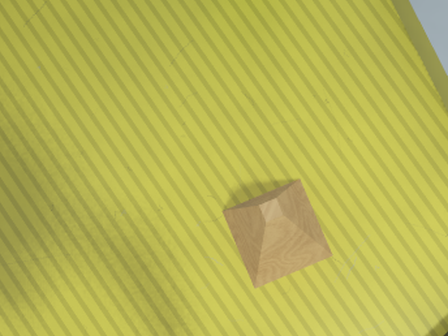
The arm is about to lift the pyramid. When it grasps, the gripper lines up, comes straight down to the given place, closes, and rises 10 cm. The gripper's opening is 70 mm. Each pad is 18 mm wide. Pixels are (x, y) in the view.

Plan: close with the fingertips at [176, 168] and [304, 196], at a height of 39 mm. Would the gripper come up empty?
Yes
